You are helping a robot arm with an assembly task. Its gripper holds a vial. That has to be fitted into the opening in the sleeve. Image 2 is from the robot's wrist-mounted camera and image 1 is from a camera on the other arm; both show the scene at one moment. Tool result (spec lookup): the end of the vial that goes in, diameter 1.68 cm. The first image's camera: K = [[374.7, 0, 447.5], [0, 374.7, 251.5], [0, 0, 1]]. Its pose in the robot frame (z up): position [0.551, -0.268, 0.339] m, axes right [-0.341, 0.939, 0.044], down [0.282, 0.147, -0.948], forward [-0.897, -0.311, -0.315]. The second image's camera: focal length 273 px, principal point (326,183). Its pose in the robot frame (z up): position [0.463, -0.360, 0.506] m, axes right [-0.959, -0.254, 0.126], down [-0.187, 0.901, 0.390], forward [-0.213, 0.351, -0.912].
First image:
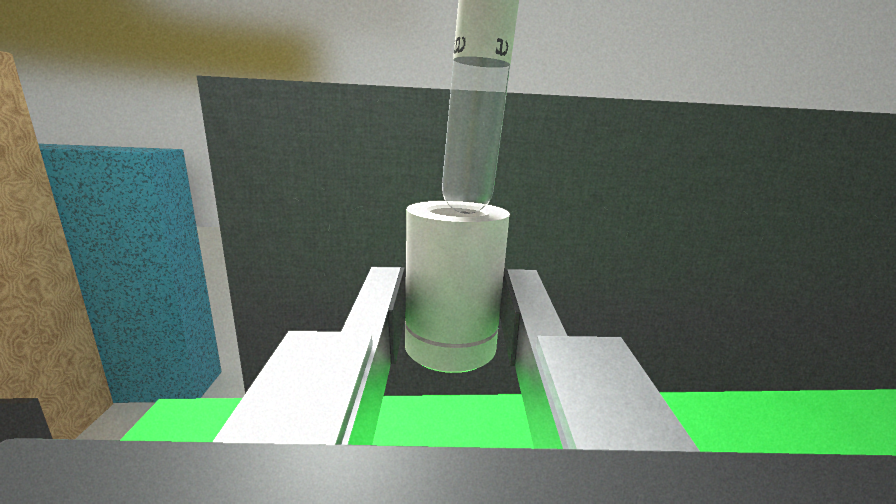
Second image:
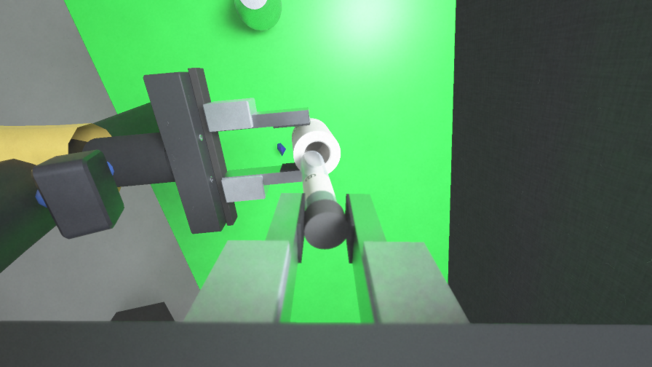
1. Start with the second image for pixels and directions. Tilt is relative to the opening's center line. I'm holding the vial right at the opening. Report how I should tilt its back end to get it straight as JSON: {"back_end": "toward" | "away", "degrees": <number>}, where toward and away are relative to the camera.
{"back_end": "toward", "degrees": 2}
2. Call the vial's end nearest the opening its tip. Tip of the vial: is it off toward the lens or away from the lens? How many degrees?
Toward the lens, 2°
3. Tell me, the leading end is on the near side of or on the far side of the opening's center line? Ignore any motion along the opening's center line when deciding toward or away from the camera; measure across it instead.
far side
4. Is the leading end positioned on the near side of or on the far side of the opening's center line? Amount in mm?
far side, 1.1 mm
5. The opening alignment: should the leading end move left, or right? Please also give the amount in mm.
right, 5.3 mm
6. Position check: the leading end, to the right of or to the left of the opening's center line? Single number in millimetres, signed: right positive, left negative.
-5.3
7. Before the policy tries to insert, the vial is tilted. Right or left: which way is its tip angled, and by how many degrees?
Right, 2 degrees
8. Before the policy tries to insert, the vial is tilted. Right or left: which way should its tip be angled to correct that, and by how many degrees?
Left, 2 degrees
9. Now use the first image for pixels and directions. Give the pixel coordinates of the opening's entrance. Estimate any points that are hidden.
(457,210)
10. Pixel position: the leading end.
(464,212)
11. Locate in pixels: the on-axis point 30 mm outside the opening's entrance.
(463,117)
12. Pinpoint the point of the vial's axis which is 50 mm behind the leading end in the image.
(483,43)
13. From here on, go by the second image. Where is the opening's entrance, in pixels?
(317,154)
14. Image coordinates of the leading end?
(311,158)
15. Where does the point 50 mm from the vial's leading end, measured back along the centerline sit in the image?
(317,189)
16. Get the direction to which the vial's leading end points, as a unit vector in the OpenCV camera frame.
[-0.13, -0.44, 0.89]
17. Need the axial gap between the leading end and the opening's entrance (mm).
0.2 mm
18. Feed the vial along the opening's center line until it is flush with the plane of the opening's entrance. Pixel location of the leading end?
(310,158)
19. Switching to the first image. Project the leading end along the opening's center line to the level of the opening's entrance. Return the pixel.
(464,213)
